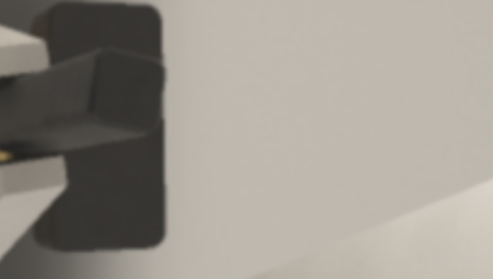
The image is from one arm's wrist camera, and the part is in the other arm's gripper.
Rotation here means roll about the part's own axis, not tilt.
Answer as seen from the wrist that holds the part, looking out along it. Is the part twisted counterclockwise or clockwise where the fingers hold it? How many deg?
counterclockwise, 19°
